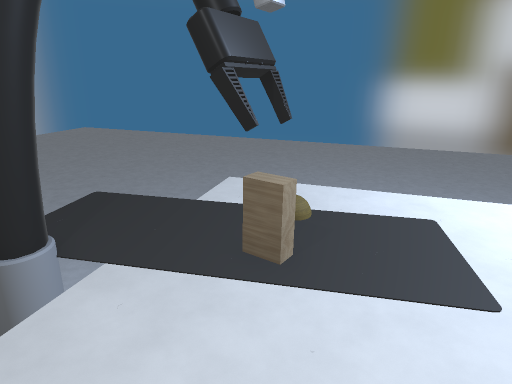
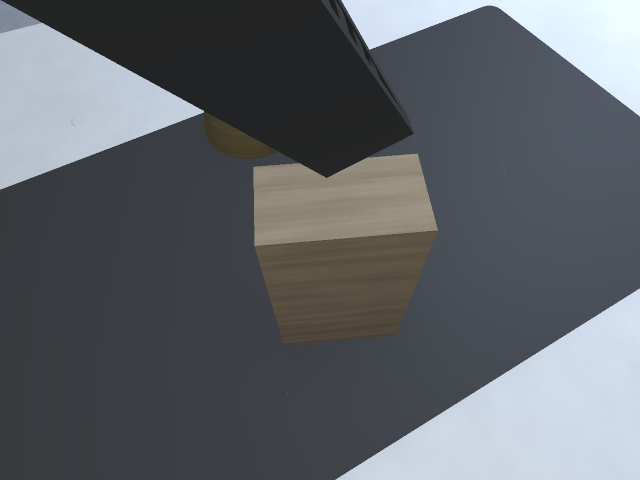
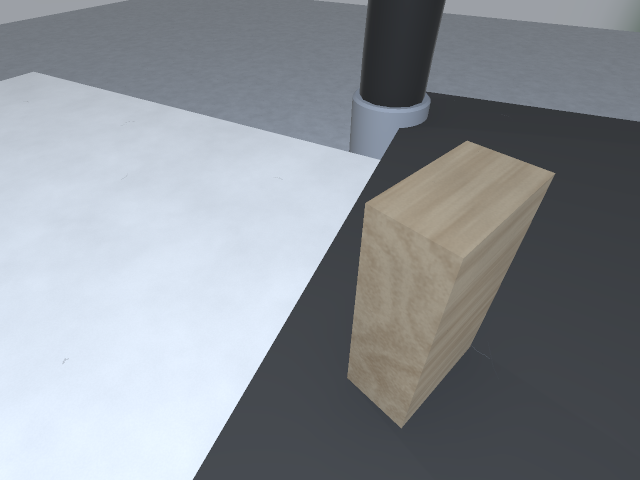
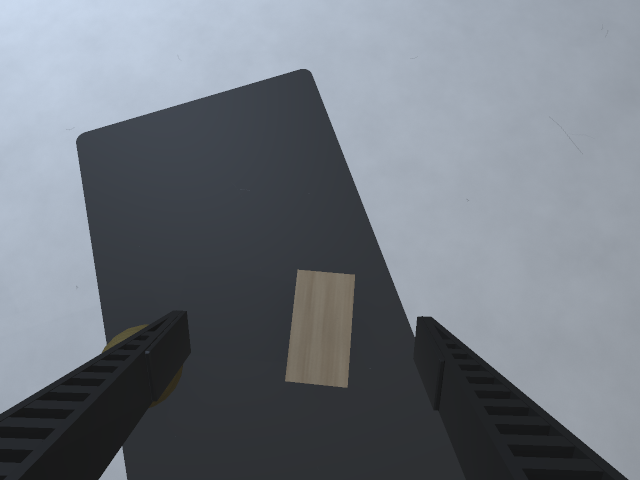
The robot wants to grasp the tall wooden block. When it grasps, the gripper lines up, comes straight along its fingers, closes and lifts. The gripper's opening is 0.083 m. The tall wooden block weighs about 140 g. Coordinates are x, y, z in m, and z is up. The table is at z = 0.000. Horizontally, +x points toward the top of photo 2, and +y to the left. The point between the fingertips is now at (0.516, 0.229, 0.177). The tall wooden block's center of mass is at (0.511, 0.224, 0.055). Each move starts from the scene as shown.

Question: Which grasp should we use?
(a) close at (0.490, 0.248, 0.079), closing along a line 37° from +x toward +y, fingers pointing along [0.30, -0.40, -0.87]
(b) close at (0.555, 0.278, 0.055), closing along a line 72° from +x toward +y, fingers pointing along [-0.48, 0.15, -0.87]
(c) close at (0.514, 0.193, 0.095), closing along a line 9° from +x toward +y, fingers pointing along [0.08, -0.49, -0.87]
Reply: (c)

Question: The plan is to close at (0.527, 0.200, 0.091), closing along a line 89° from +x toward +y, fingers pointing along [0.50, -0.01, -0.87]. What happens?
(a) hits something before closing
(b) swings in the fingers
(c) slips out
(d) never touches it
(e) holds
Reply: a

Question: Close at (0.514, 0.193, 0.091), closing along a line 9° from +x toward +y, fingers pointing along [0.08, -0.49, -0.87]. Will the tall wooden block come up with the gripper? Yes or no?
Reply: Yes

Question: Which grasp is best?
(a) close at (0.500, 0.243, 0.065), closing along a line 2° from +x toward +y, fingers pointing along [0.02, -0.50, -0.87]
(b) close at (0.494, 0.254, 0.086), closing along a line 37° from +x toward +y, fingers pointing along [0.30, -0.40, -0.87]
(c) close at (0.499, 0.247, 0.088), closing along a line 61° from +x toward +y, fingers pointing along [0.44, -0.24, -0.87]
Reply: (a)

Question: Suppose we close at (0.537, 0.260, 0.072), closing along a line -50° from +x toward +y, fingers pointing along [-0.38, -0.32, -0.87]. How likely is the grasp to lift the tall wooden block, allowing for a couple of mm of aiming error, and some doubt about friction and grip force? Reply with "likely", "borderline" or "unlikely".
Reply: unlikely

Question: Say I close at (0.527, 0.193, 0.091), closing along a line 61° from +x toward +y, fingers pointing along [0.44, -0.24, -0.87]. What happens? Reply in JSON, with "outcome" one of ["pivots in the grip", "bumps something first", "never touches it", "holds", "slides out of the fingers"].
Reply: {"outcome": "slides out of the fingers"}
